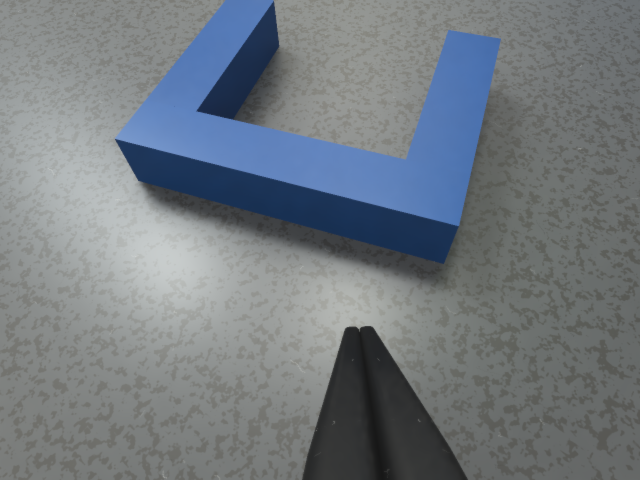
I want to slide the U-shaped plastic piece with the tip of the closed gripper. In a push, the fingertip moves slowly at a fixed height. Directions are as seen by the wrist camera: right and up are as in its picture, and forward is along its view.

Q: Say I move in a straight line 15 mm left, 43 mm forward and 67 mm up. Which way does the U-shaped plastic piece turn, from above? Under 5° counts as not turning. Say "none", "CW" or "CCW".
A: none

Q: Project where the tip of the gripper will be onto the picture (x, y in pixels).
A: (316, 164)
